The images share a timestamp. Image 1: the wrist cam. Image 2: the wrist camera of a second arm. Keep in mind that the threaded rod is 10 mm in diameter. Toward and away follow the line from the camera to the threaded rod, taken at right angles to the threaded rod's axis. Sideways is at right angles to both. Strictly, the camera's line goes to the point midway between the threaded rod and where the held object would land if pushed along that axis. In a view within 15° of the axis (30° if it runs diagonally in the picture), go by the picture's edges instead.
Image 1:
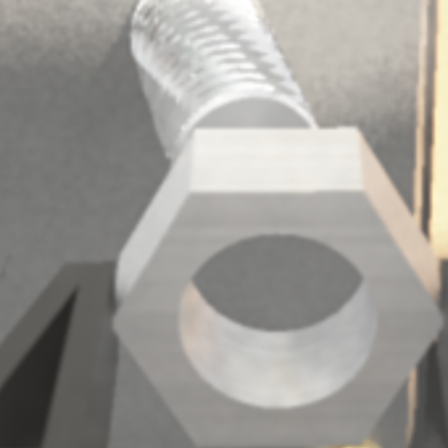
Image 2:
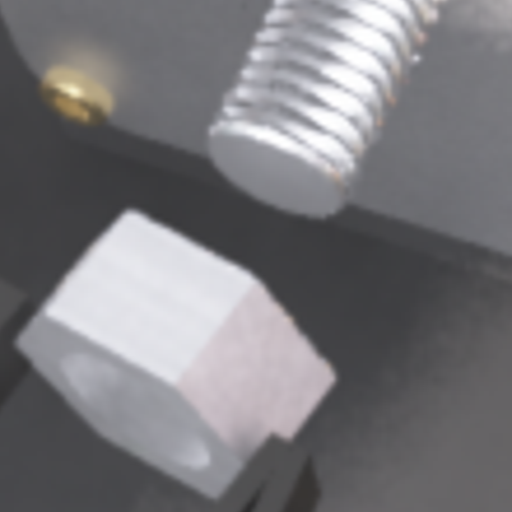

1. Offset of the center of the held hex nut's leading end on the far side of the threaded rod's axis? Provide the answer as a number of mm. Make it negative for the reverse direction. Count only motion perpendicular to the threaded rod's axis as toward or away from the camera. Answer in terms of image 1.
1.1
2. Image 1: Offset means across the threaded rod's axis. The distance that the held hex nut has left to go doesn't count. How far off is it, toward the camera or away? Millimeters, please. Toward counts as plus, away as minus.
-1.1 mm
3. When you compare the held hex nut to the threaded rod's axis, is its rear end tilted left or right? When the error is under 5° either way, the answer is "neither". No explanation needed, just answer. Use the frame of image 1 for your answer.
Left
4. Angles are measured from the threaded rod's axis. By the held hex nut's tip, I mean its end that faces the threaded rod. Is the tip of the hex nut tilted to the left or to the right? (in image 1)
The tip is tilted to the right.
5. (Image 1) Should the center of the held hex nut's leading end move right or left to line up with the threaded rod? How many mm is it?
0.4 mm right
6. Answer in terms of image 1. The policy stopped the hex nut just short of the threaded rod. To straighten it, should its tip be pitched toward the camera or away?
Its tip should be pitched toward the camera.
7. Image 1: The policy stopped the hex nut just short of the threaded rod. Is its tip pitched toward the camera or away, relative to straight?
Its tip is pitched away from the camera.
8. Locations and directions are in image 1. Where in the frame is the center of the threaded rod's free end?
(248,161)
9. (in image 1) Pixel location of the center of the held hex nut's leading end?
(277,251)
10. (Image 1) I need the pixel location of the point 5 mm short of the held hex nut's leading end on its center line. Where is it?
(277,291)
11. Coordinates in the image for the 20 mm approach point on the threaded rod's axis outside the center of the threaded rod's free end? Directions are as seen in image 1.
(314,327)
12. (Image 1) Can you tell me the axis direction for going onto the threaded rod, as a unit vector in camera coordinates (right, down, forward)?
[-0.19, -0.43, 0.88]
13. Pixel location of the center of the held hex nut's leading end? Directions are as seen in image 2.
(215,308)
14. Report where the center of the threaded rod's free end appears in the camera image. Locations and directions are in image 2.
(274,174)
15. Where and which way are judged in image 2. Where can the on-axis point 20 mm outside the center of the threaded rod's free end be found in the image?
(141,443)
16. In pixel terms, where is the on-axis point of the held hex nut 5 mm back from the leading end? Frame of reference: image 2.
(168,368)
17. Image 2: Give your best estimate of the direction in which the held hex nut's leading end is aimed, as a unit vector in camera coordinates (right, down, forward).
[0.50, -0.77, 0.38]
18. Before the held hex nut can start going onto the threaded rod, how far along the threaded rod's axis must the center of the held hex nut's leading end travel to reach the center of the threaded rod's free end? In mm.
9.6 mm
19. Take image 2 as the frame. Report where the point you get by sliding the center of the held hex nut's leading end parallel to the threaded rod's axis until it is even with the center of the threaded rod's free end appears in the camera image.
(276,183)
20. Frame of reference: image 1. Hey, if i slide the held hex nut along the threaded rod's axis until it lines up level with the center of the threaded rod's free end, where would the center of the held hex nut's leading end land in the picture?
(248,177)
